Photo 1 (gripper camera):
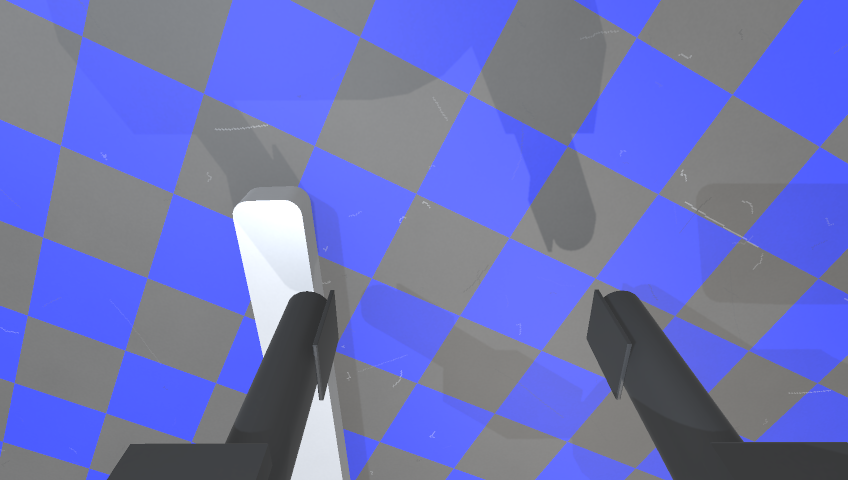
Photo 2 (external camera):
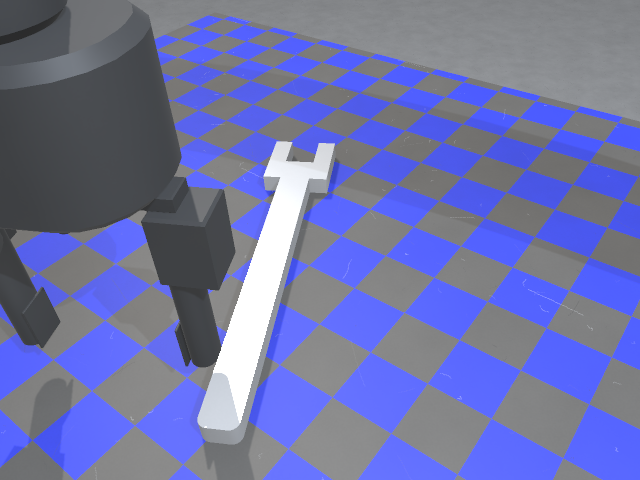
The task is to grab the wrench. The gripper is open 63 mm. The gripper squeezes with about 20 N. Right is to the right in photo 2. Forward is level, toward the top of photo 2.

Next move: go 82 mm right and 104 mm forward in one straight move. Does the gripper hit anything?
No.
